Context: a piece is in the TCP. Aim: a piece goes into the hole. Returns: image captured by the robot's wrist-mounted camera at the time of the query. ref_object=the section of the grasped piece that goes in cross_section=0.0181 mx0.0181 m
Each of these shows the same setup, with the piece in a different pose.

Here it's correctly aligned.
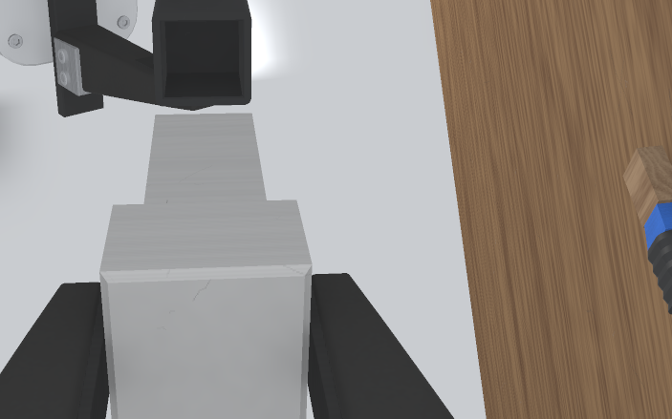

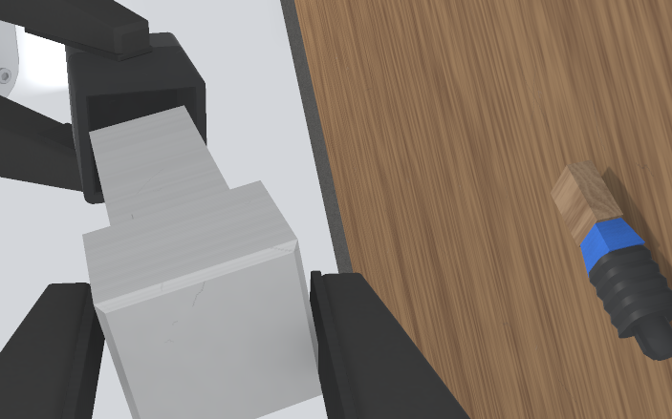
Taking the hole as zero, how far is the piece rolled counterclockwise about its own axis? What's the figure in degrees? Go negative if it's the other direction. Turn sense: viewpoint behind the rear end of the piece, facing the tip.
11
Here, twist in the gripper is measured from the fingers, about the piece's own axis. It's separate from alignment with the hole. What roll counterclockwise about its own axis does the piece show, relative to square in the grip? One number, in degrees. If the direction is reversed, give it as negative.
11
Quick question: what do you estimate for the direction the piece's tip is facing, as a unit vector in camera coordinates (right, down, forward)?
[-0.29, -0.38, 0.88]

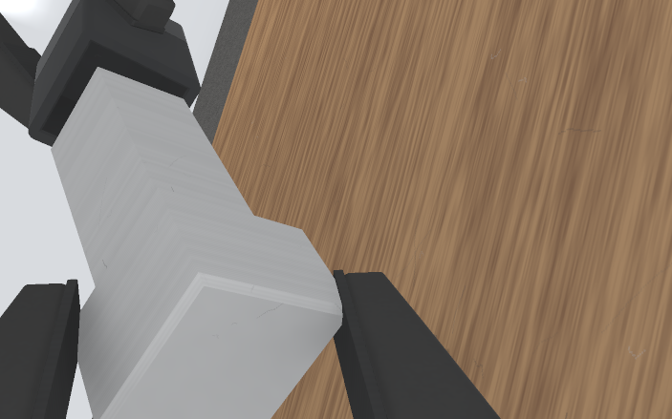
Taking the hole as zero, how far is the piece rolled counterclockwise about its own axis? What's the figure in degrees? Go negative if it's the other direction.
0
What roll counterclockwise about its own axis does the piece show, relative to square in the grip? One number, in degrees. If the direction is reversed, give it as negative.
-33
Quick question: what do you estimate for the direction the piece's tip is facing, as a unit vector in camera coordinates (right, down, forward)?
[-0.39, -0.53, 0.75]

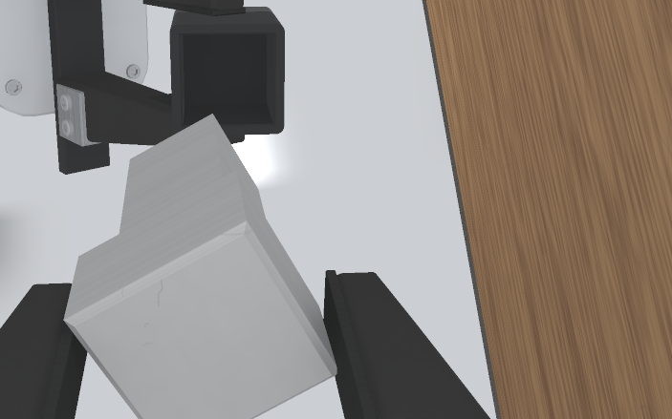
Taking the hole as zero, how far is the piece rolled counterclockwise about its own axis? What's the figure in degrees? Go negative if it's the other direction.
29
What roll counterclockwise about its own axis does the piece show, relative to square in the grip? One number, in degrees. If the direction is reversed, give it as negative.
29
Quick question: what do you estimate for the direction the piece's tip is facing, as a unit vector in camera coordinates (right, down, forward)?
[-0.12, -0.32, 0.94]
